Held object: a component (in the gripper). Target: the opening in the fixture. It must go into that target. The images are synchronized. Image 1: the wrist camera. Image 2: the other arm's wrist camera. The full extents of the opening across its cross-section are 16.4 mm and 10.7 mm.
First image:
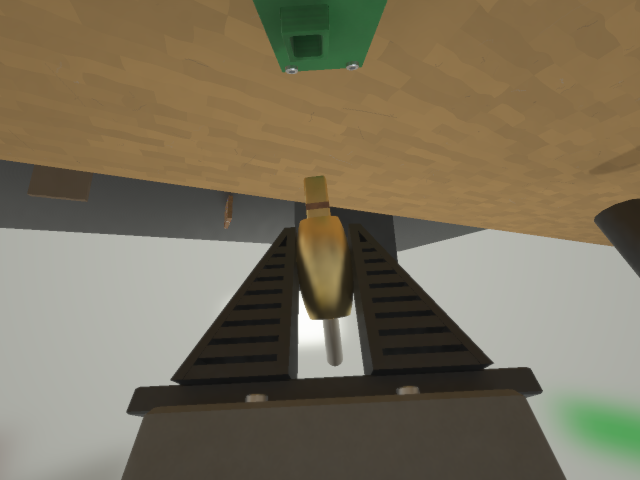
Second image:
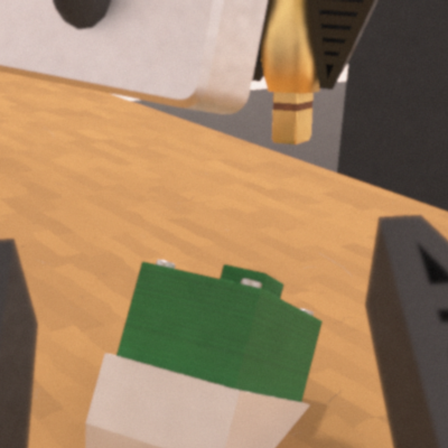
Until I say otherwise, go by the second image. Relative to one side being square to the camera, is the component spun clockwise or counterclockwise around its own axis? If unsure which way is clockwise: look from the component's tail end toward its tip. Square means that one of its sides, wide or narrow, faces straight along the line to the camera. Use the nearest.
Clockwise
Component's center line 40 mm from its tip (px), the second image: (297,16)
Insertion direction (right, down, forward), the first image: [-0.05, -0.96, -0.28]

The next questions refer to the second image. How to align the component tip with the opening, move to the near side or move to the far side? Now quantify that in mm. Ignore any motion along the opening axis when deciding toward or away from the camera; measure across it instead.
Near side, 2 mm

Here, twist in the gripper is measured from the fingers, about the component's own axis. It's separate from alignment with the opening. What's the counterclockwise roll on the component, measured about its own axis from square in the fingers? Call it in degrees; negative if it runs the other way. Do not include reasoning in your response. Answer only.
0
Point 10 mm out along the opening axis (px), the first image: (309,81)
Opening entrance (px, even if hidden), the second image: (254,274)
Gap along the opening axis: 46 mm
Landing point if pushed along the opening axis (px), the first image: (307,50)
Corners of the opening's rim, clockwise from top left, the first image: (288,37), (322,35), (322,57), (294,59)
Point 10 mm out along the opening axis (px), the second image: (262,244)
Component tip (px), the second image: (291,141)

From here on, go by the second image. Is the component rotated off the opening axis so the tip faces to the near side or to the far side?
Far side

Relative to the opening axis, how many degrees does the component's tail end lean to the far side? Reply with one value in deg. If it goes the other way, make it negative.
-22

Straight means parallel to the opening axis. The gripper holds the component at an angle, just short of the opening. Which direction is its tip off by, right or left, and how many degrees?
Right, 12 degrees

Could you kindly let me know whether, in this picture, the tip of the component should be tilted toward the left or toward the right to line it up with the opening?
The tip should be tilted toward the left.
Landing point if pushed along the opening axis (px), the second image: (256,274)
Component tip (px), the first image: (315,182)
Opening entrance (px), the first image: (307,48)
